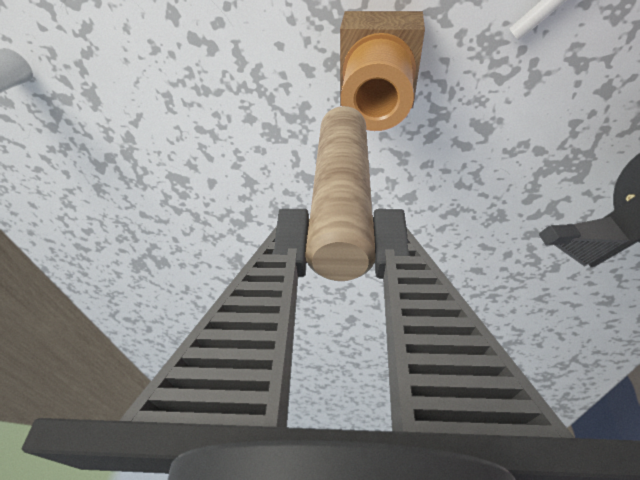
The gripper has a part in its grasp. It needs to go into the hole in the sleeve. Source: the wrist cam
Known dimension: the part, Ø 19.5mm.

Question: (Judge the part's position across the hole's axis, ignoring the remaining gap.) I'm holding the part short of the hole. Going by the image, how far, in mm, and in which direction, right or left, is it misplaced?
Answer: 13.8 mm, left

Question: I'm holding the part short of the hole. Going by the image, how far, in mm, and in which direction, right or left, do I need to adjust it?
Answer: 13.8 mm, right

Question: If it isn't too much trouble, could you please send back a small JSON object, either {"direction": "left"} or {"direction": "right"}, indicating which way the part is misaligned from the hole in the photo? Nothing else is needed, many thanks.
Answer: {"direction": "left"}

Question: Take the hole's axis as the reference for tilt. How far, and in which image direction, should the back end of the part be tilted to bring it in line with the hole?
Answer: 4.4° to the left

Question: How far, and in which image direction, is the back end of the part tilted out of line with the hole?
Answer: 4.4° to the right

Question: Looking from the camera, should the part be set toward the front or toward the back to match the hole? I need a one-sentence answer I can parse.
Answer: It should be set toward the back.

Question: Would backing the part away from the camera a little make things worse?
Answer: No

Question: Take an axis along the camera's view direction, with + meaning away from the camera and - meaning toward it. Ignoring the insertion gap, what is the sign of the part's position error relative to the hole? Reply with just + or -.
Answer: -

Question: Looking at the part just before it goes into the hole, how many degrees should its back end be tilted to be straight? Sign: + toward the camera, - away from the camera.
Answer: -5.6°

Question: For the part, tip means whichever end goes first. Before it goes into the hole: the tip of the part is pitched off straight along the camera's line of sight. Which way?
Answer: Away from the lens
